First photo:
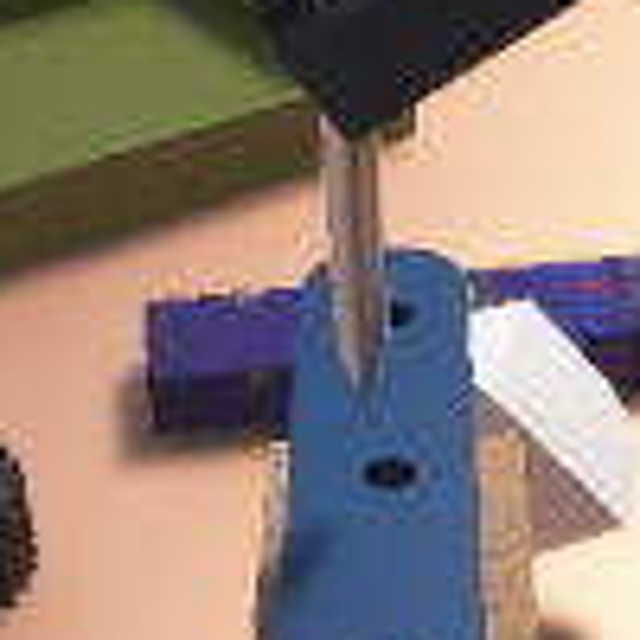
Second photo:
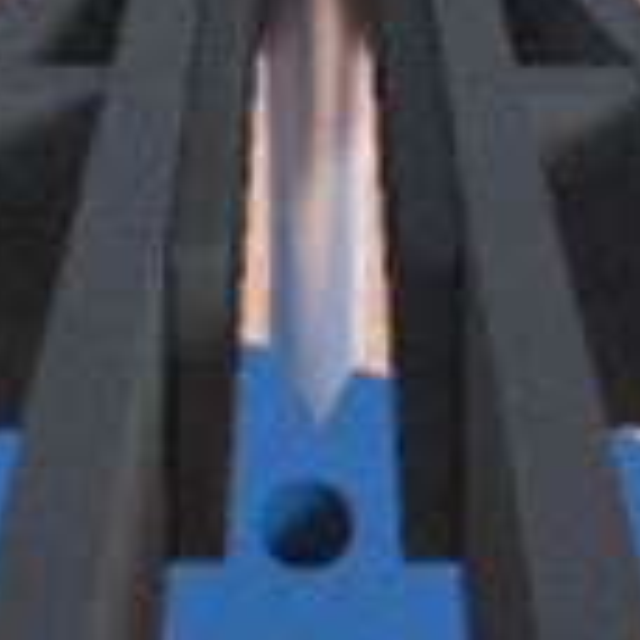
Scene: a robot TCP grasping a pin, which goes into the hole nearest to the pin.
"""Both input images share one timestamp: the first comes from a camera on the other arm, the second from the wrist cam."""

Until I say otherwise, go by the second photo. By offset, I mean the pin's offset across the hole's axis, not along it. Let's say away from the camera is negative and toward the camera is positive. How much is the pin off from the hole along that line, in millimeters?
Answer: -1.7 mm
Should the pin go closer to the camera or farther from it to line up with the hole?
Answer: Closer
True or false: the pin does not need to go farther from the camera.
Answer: True
